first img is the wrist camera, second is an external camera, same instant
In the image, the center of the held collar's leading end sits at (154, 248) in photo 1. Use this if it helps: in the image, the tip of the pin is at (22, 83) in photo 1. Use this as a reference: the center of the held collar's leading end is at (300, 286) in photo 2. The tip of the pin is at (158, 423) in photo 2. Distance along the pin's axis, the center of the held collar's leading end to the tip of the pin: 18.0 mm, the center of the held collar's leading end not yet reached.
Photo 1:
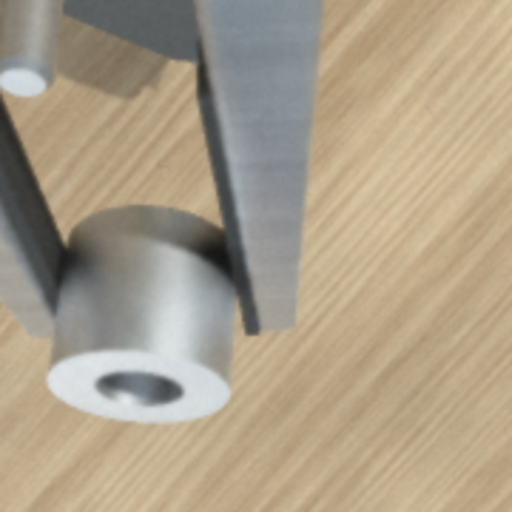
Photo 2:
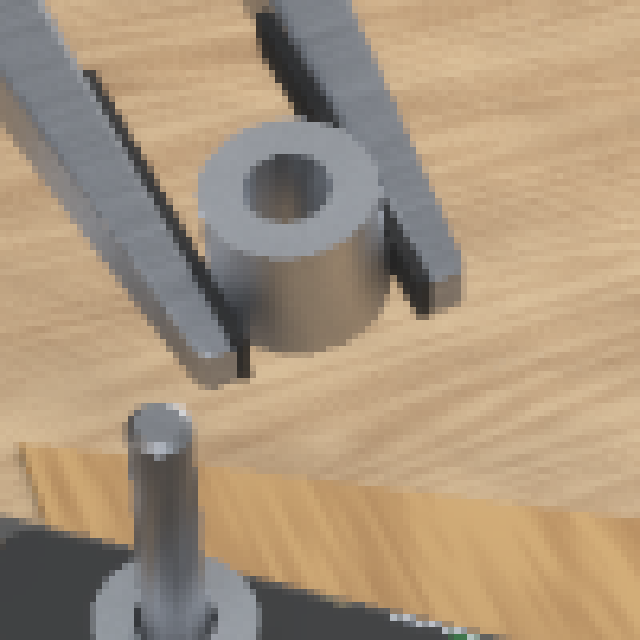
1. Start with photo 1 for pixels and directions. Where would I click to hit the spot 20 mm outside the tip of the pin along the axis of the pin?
(2, 255)

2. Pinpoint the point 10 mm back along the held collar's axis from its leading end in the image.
(144, 341)

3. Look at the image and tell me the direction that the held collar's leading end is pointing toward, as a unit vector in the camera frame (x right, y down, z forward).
[0.04, -0.87, 0.49]

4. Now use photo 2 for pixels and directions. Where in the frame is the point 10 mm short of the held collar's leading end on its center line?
(291, 220)

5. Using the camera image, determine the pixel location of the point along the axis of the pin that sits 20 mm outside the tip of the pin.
(148, 296)

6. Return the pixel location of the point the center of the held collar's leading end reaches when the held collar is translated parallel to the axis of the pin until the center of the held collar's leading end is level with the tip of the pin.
(307, 401)

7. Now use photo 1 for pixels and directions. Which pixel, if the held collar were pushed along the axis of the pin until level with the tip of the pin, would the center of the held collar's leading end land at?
(161, 95)

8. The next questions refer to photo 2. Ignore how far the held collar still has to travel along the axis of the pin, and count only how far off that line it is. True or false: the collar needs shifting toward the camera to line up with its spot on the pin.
True

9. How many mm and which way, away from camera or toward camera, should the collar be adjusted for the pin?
2 mm toward the camera.

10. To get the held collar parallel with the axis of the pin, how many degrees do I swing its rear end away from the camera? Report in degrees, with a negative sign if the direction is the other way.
-1

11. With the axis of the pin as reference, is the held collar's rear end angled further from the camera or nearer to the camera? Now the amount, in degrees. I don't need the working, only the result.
further, 1°
